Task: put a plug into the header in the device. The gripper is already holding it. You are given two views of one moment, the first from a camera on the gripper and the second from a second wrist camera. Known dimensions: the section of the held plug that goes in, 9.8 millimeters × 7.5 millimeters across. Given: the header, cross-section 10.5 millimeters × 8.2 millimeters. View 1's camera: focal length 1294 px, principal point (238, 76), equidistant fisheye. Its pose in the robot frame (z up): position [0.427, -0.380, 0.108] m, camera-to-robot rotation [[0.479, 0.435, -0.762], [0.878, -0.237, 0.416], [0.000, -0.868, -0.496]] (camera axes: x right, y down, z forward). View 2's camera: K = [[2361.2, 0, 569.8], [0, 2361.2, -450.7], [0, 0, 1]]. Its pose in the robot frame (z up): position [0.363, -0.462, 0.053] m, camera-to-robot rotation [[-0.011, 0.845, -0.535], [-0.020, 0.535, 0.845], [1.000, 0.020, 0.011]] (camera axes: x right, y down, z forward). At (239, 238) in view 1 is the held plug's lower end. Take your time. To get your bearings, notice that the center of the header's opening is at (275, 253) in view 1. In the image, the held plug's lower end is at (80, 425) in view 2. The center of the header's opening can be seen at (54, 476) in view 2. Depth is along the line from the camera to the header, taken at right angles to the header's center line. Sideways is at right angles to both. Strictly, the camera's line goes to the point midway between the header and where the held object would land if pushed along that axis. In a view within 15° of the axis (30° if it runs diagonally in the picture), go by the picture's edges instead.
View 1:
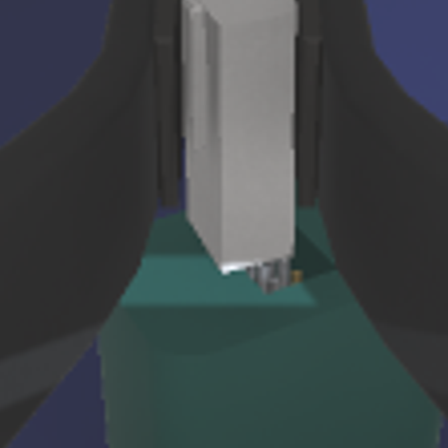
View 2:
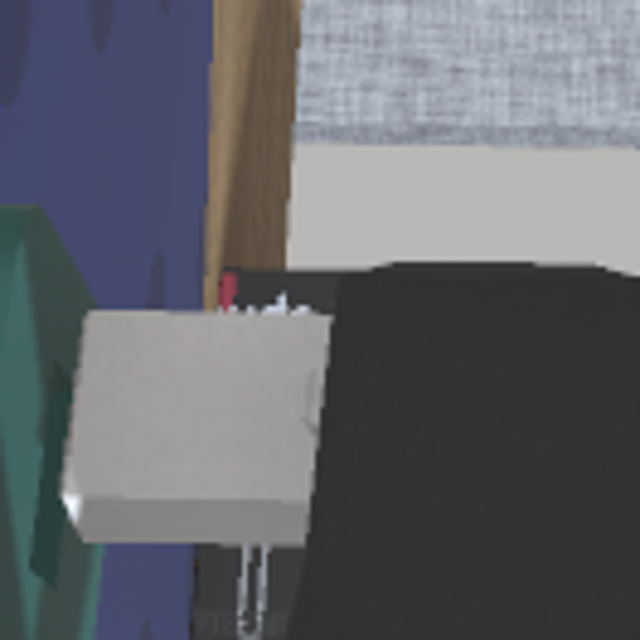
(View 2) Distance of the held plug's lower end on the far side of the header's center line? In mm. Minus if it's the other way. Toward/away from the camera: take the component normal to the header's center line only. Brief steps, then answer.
View 2: tip at (80, 425), header at (54, 476)
View 1: tip at (239, 238), header at (275, 253)
Let g be the gap along the axis, d the offset away from view 2's camera, and s the offset downward in view 2
s ≈ -2.5 mm
In view 2 it looks 1.1 mm out along the axis: 0.98 g + 0.18 d = 1.1
In view 1 it looks -3.7 mm across the axis (right is positive): 0.74 d + 0.67 s = -3.7
Solving: g = 1.6 mm, d = -2.7 mm
Final answer: -2.7
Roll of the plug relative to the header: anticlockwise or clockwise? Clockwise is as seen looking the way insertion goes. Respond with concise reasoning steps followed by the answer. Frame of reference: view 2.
Across its tip, its midline runs from (67, 520) to (93, 336)
Matched to the header, that would run from (69, 522) to (91, 332)
So it's rolled about 7° clockwise
Final answer: clockwise
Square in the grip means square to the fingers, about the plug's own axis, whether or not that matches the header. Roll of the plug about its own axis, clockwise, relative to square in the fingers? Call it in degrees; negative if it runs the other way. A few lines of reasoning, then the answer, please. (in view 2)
Across its tip, its midline runs from (67, 520) to (93, 336)
Square in the fingers, that would run from (63, 502) to (96, 354)
So it's rolled about 22° anticlockwise
Final answer: -22
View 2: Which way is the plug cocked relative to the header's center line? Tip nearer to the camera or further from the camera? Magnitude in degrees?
0°
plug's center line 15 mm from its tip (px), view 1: (239, 110)
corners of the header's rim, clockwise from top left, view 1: (215, 237), (284, 214), (337, 268), (265, 294)
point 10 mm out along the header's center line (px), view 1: (277, 171)
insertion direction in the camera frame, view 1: [0.00, 0.87, 0.50]
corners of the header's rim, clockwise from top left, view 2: (54, 357), (78, 393), (55, 592), (28, 567)
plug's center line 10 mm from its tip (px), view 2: (267, 428)
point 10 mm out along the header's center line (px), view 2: (239, 478)
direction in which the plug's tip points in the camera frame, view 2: [-1.00, -0.02, -0.01]
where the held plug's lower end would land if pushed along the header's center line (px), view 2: (50, 425)
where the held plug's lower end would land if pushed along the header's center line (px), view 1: (239, 251)
